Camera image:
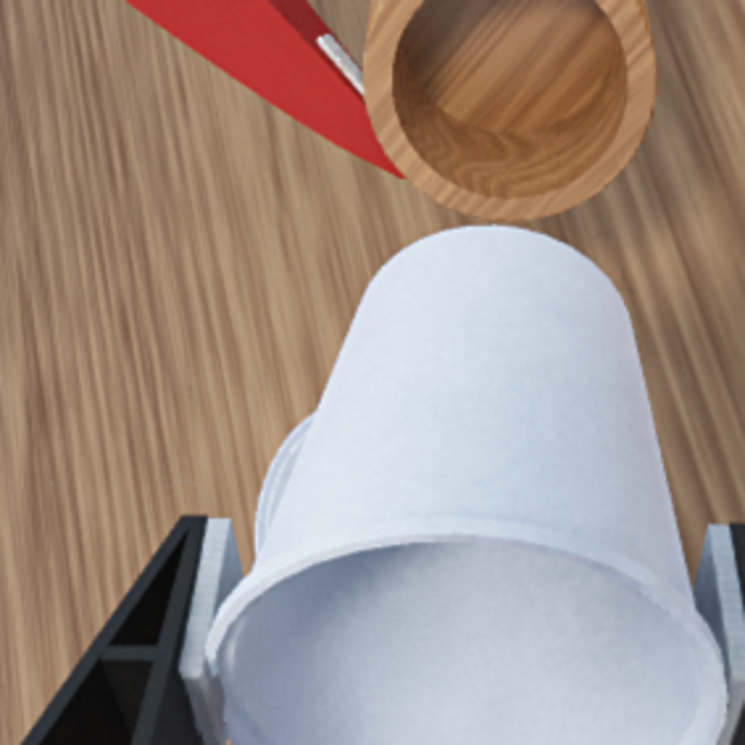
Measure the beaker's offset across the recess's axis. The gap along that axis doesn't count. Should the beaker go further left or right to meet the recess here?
right
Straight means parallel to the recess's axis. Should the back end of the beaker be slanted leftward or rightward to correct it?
It should be slanted rightward.
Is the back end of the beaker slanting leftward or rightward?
It slants leftward.
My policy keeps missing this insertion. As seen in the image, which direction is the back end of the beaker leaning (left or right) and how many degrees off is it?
Left, 3.1 degrees
